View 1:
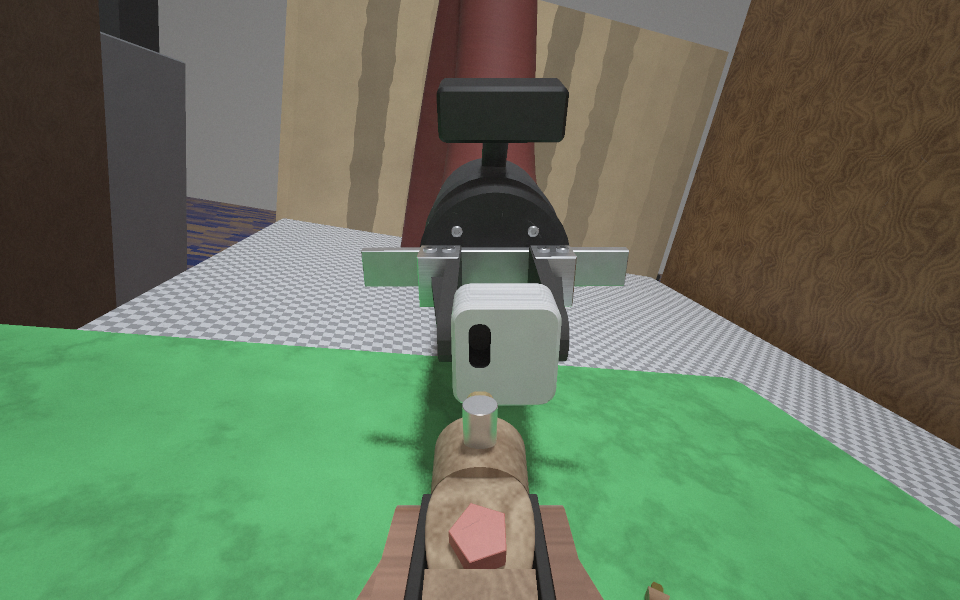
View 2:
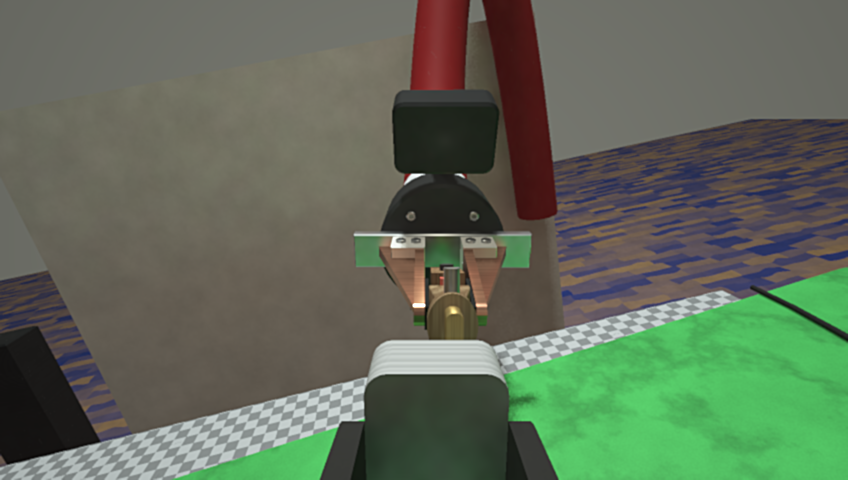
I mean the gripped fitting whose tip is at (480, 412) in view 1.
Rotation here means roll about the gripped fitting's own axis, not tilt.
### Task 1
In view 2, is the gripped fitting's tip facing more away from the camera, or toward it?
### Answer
toward
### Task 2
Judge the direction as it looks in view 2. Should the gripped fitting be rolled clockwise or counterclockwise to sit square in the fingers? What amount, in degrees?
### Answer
0.0°
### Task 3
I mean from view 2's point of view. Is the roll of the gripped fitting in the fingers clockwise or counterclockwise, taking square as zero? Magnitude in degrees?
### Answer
0.0°
